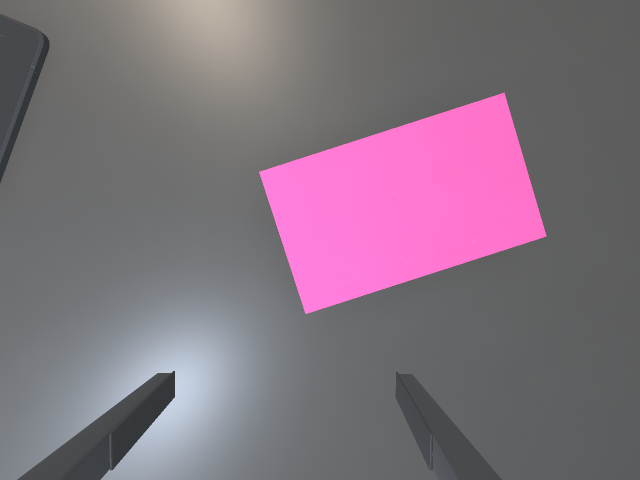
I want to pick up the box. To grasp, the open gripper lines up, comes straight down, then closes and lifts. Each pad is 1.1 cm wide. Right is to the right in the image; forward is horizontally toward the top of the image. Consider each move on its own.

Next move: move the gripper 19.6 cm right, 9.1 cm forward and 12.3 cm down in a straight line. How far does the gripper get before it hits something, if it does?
About 17.3 cm

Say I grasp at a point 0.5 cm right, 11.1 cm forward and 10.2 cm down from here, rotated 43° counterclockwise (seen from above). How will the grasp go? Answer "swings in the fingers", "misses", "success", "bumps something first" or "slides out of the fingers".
slides out of the fingers
